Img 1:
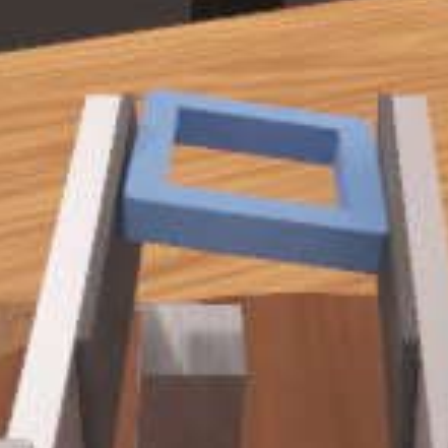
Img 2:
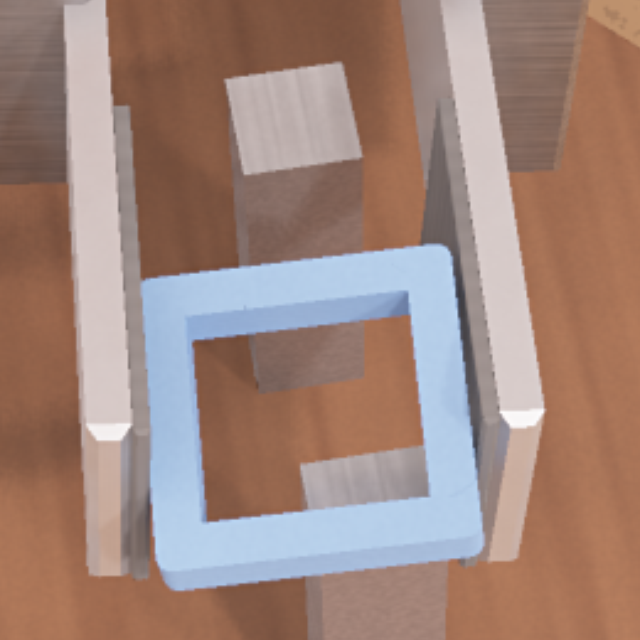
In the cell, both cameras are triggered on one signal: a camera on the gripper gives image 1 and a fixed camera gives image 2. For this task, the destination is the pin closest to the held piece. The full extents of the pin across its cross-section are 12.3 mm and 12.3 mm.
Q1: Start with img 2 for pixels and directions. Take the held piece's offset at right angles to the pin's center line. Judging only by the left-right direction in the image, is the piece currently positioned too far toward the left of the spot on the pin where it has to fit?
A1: Yes
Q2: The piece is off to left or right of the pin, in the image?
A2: Left
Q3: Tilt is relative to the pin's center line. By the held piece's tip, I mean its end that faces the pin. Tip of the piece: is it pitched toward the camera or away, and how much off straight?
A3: Away, 7°
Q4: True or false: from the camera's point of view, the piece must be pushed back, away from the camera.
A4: True
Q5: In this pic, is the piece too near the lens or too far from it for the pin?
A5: Too near
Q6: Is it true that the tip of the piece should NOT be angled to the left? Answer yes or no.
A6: no
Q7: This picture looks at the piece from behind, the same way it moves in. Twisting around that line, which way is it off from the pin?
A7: Clockwise.
